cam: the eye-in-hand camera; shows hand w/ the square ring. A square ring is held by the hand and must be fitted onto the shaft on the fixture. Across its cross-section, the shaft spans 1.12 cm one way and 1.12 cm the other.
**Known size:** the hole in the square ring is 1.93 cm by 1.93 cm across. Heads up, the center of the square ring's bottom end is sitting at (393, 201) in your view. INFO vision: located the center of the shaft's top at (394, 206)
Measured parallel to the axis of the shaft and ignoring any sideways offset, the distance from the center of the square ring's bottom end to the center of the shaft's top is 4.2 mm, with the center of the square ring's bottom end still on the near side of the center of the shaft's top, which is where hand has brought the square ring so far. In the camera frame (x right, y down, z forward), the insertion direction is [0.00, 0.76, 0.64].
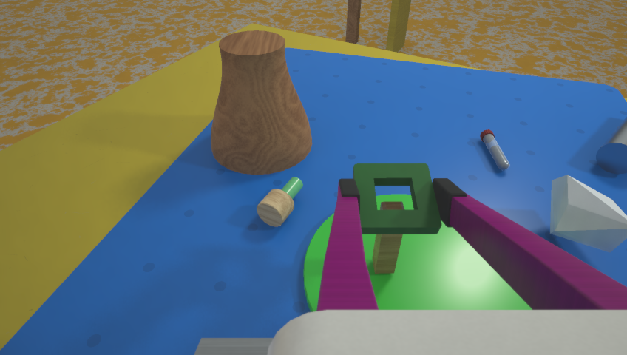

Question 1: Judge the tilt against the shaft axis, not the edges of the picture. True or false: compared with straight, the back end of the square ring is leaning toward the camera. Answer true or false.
true

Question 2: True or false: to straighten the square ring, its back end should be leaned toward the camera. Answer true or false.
false

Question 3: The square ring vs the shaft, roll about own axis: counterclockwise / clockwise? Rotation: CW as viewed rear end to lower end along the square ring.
Clockwise

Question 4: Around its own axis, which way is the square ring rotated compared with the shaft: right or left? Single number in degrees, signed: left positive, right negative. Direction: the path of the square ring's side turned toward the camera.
2

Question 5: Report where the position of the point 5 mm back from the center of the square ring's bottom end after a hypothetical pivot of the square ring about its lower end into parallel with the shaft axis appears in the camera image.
(394, 193)

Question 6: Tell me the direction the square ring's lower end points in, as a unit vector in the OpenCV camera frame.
[0.01, 0.62, 0.79]

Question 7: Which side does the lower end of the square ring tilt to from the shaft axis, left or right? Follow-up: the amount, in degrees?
Left, 2°

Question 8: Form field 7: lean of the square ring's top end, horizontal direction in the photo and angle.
Right, 2°

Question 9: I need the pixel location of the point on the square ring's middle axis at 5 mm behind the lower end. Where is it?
(394, 195)

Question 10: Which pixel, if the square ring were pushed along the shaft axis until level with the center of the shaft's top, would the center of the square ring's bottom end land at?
(392, 207)

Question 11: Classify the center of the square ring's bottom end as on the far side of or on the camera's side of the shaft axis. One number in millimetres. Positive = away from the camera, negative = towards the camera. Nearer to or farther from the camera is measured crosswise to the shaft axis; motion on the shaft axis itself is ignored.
-1

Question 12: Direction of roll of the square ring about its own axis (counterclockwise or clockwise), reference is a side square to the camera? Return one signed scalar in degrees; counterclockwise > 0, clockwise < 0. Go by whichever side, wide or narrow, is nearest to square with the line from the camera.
19

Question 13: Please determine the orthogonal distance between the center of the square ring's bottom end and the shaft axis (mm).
1 mm
